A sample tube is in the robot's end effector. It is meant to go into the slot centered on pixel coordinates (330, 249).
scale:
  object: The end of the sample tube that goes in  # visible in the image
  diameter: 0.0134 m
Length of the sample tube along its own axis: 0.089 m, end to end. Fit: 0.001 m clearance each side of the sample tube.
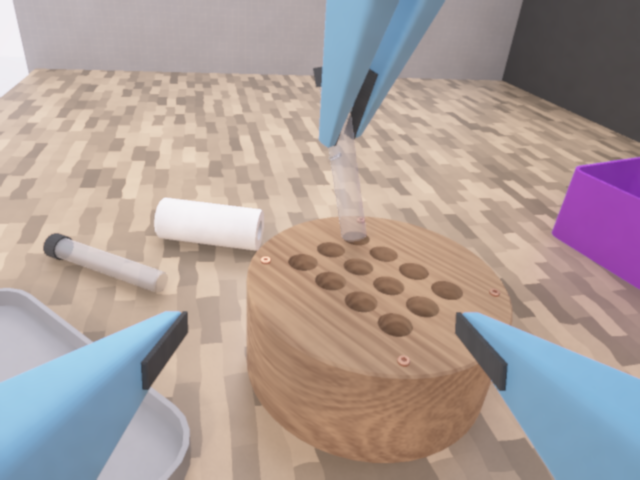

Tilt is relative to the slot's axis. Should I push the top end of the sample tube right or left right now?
Right
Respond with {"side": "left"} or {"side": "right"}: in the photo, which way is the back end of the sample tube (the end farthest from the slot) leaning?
{"side": "left"}
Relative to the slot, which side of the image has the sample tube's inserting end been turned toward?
Right
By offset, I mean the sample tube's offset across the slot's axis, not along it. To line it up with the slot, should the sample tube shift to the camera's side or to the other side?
the camera's side
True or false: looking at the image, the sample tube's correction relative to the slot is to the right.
False
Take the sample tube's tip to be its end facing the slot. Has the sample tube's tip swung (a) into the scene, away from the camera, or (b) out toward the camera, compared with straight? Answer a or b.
b
